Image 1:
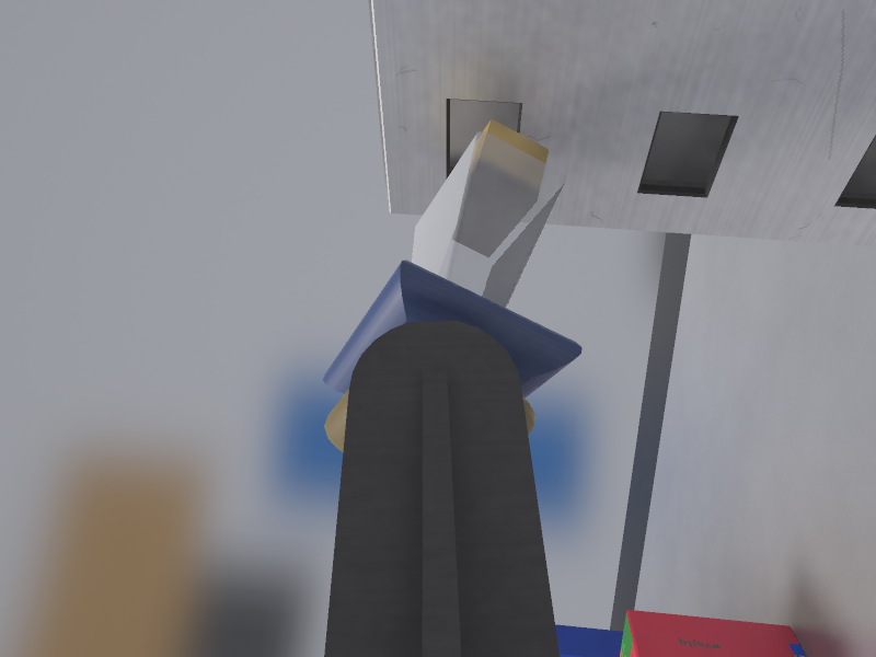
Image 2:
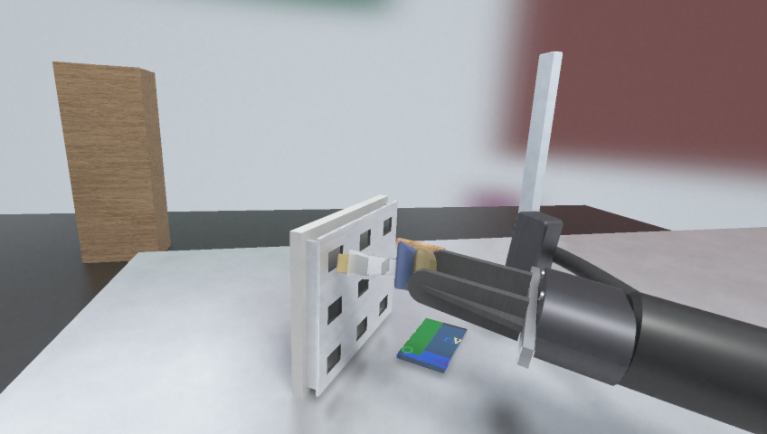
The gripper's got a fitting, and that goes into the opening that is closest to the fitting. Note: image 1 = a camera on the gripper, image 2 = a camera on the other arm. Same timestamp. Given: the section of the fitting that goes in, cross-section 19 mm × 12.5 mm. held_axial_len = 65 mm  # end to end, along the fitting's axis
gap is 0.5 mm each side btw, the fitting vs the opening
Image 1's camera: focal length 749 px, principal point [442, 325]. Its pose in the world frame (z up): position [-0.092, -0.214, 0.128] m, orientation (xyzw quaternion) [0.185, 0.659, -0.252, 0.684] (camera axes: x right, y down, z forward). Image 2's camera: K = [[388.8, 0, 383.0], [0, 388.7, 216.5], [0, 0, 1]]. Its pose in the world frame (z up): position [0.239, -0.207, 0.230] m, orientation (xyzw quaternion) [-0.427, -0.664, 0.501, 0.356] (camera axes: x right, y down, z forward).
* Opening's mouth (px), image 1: [482, 144]
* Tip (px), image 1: [497, 164]
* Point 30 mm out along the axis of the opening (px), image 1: [470, 254]
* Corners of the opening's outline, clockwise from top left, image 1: [449, 101], [519, 105], [512, 183], [448, 178]
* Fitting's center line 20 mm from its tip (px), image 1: [476, 236]
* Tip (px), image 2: [343, 264]
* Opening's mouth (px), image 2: [335, 258]
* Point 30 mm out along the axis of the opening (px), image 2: [374, 265]
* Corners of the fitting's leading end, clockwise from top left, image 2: [338, 254], [350, 257], [348, 273], [336, 271]
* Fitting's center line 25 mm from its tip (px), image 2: [375, 266]
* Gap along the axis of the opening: 6.0 mm
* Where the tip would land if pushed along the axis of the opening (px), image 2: [336, 262]
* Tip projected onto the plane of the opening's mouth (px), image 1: [499, 143]
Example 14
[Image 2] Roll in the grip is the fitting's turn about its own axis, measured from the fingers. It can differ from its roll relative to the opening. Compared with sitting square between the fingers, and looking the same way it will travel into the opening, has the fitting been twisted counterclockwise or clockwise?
clockwise
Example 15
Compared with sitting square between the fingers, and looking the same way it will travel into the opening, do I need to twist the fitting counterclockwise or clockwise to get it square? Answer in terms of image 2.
counterclockwise
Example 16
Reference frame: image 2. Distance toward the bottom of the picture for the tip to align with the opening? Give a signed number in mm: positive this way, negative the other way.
-3.1
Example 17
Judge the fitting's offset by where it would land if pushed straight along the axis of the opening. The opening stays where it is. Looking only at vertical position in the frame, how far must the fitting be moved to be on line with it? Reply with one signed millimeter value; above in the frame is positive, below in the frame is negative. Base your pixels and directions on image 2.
+3.1 mm
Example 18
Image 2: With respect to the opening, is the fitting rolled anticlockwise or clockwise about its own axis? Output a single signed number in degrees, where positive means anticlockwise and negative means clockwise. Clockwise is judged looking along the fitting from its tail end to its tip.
-25
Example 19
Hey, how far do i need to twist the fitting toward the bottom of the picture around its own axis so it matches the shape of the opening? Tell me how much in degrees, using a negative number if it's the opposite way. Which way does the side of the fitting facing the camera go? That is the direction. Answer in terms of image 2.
25
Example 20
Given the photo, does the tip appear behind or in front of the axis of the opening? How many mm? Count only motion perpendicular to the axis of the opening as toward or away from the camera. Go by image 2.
Behind, 1.7 mm
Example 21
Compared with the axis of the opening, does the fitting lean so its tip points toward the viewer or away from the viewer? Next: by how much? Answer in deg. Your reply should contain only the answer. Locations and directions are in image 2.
Away, 3°
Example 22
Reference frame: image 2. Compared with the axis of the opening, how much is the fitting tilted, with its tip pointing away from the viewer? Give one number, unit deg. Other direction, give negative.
3
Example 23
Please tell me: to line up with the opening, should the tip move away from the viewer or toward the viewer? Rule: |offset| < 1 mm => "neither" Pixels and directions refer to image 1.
neither
